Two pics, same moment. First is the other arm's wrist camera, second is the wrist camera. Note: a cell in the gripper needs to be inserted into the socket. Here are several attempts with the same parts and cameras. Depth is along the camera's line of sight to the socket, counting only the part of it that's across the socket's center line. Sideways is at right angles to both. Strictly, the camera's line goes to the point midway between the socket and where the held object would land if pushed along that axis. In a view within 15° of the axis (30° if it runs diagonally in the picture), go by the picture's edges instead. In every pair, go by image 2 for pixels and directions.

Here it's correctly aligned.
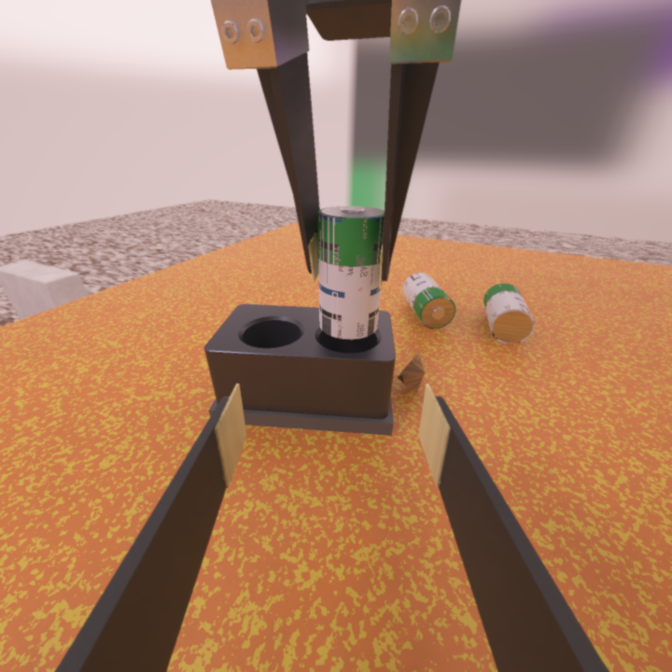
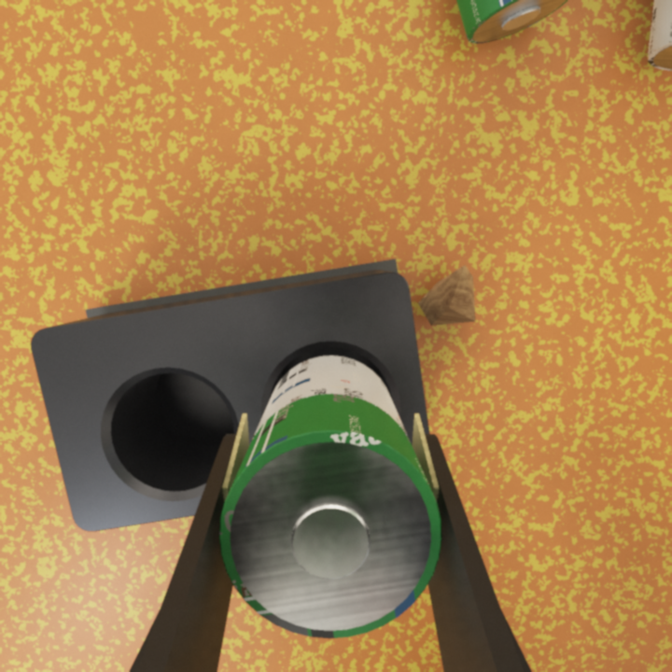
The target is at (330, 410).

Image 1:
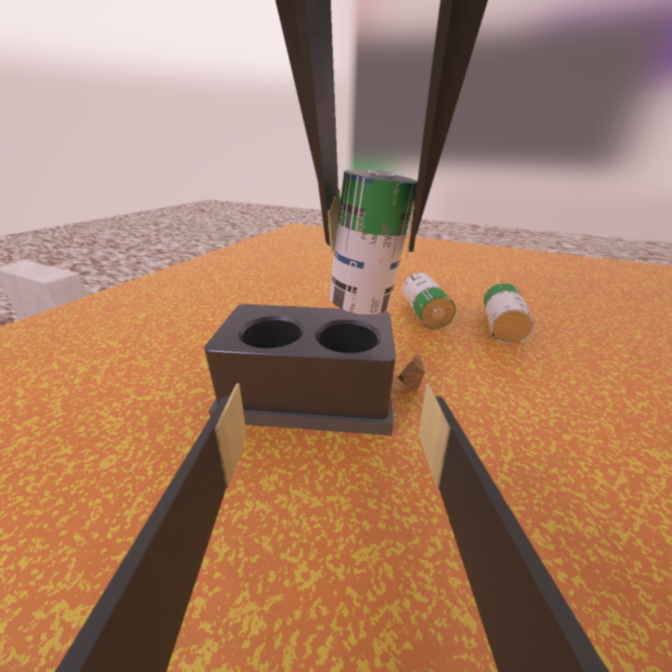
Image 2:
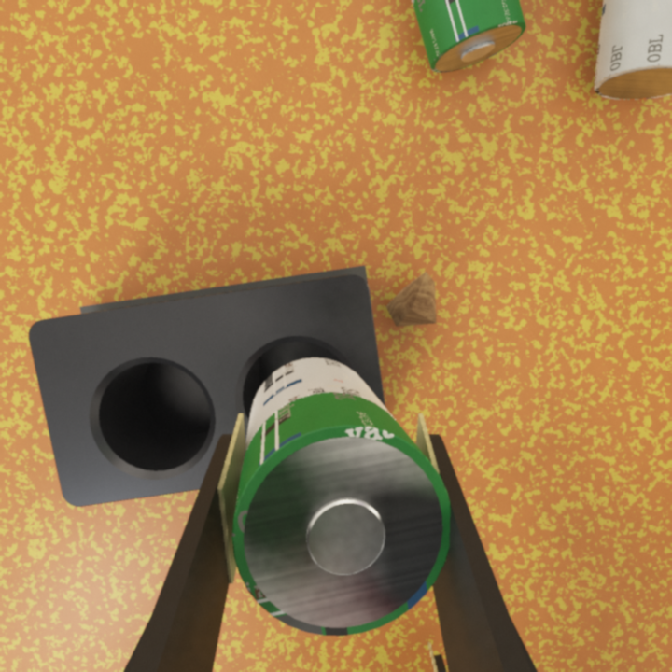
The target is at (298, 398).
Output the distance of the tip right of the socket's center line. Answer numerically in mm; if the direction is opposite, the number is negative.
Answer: 5.6

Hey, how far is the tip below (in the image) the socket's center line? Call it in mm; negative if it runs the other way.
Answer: 0.3

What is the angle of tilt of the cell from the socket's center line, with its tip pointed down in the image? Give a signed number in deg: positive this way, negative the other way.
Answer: 0
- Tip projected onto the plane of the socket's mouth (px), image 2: (316, 399)
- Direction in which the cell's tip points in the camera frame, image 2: [-0.12, -0.12, 0.99]
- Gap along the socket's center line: 22.7 mm

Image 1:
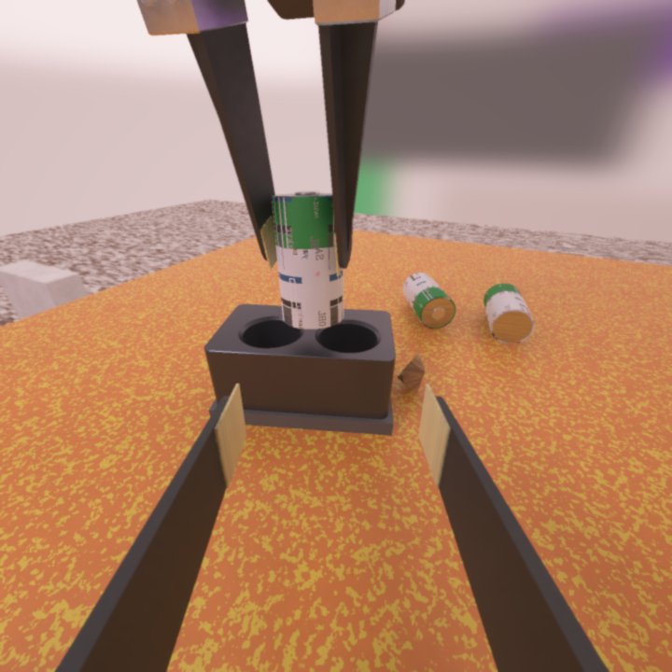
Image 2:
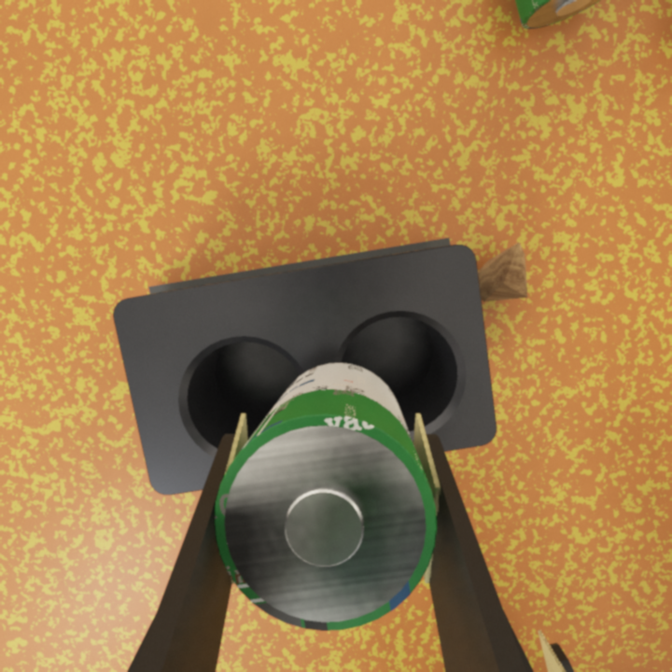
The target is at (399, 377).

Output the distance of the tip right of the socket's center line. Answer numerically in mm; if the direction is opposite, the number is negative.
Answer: -17.6

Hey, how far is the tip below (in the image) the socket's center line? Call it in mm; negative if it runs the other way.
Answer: 9.6

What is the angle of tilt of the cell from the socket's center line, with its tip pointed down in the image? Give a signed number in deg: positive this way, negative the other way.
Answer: 4
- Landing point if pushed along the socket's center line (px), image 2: (338, 410)
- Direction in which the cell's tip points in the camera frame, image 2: [0.04, -0.07, 1.00]
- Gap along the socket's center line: 14.1 mm

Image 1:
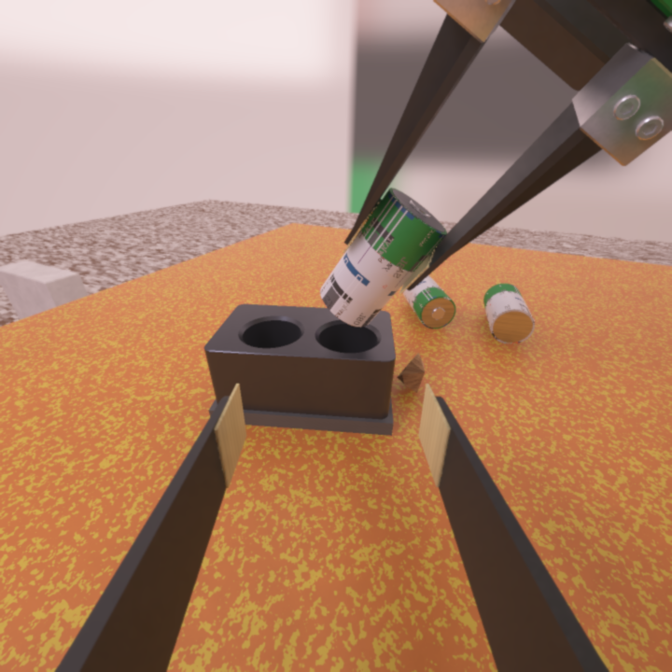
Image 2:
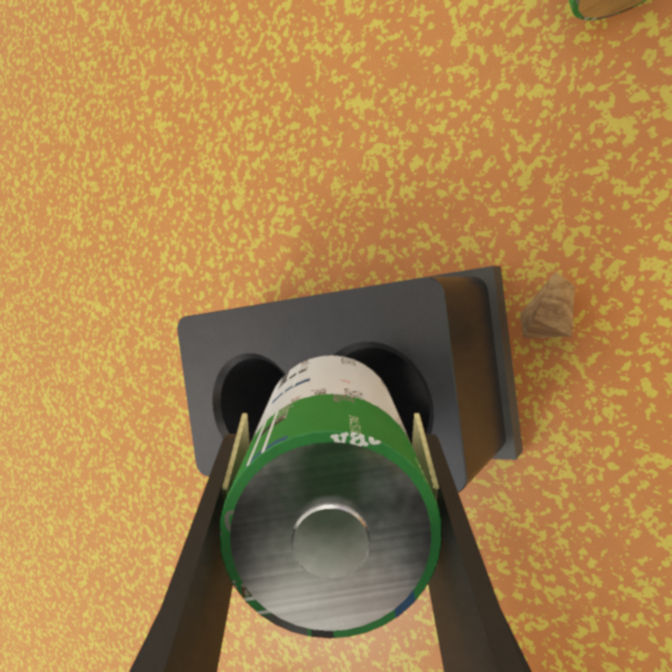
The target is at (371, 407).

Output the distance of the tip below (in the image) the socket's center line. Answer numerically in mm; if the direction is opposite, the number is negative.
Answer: -1.9

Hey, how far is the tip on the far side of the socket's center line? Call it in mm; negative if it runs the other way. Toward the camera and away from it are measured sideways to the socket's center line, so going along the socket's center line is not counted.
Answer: 1.4

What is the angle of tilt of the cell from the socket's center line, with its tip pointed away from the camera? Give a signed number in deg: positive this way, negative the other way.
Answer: 29
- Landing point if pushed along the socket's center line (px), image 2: (364, 403)
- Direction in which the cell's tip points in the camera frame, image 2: [-0.01, -0.14, 0.99]
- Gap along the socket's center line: 18.3 mm

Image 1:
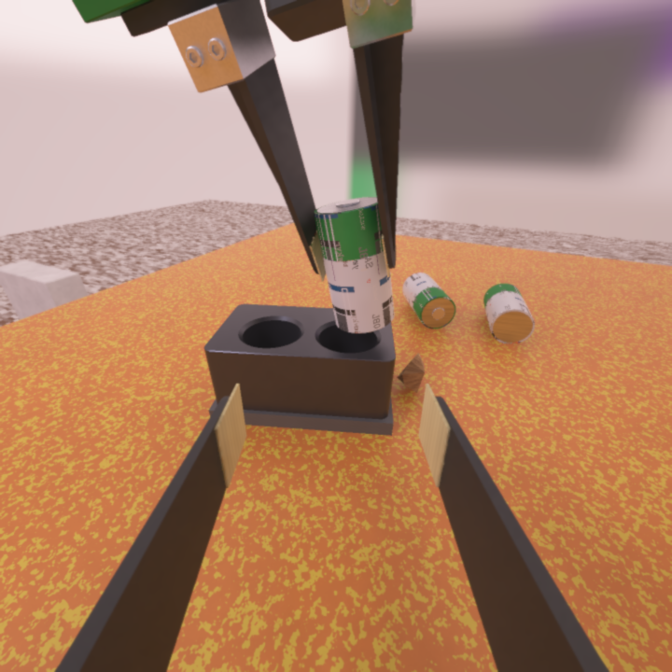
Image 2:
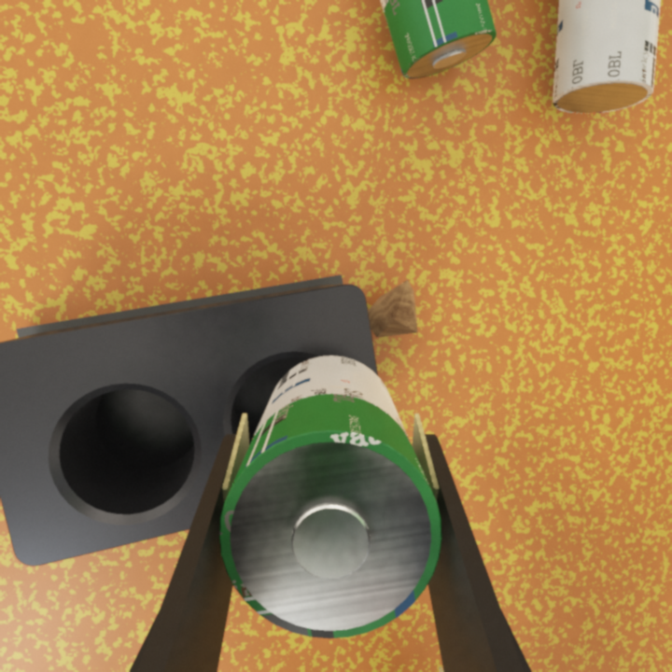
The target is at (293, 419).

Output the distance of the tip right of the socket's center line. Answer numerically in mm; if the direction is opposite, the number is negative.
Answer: 9.0
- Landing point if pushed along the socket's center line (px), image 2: (324, 408)
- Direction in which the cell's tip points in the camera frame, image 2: [-0.01, -0.14, 0.99]
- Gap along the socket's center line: 10.7 mm
